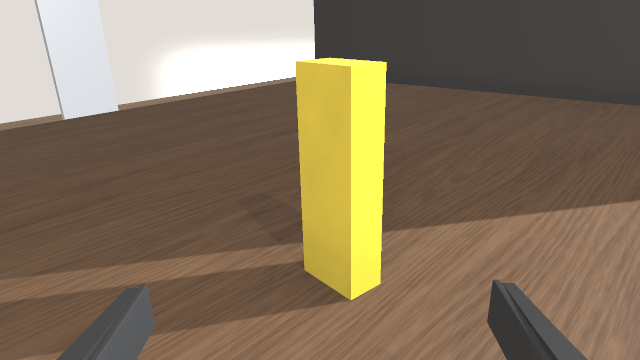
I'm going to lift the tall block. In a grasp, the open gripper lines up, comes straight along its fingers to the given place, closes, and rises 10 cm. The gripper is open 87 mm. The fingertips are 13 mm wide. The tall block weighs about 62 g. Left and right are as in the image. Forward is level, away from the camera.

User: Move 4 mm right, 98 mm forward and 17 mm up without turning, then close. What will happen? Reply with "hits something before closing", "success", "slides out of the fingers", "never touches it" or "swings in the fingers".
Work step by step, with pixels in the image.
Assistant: Open fingertips: (232, 140) and (423, 136)
Their height above the table: 69 mm
Way in: clear.
The fingers overlap it by 27 mm from their tips.
Width at the pads: 25 mm
Once gripped, the pads press on it head-on.
Weight: about 62 g
Center of mass: (340, 179)
The pads can hold that.
Answer: success

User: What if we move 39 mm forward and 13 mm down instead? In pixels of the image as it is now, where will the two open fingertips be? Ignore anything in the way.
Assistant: (197, 265) and (444, 261)

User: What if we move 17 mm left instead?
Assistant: (88, 306) and (424, 302)

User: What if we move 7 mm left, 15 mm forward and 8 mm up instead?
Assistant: (141, 248) and (445, 243)
